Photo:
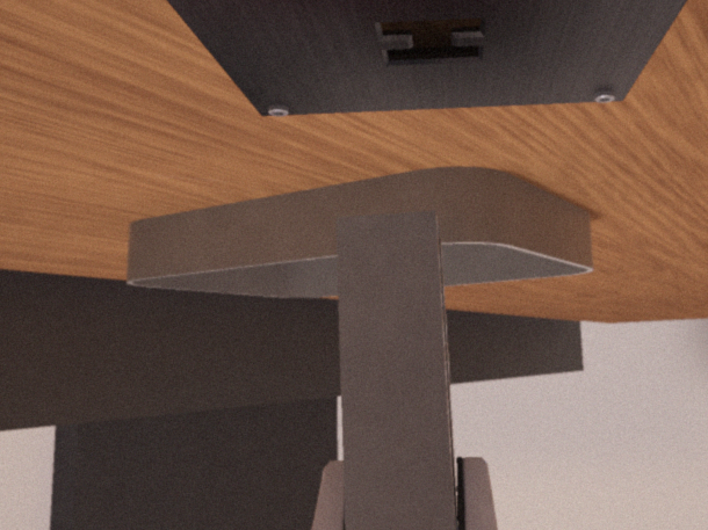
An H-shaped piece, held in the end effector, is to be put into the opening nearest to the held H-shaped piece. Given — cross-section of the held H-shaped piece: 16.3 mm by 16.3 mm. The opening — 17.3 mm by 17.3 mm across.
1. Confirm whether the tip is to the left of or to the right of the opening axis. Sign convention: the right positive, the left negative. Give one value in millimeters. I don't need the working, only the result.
-8.1
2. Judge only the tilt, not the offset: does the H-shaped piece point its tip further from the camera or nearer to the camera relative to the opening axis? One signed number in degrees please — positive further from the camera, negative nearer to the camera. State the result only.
2
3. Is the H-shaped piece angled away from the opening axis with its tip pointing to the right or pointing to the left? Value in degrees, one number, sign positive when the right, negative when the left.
-1
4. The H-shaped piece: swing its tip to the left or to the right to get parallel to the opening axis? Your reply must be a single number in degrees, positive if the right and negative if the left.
1
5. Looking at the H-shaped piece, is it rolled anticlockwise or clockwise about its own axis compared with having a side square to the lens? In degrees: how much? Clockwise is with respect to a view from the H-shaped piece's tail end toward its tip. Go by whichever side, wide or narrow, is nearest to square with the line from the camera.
6° anticlockwise
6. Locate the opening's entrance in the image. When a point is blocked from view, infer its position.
[432, 43]
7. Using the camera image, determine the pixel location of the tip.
[391, 224]
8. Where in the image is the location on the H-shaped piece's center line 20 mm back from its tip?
[396, 341]
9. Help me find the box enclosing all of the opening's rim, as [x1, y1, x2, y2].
[381, 20, 481, 63]
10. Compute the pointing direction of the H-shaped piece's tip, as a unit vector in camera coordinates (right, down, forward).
[-0.06, -0.98, 0.21]
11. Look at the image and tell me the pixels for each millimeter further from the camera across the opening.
2.3
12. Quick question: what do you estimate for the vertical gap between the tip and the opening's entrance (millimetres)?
33.1
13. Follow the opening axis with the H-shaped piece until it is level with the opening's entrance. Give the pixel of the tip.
[387, 44]
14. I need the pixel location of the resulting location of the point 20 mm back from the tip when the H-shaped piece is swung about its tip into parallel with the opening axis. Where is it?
[394, 341]
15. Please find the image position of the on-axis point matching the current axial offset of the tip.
[438, 223]
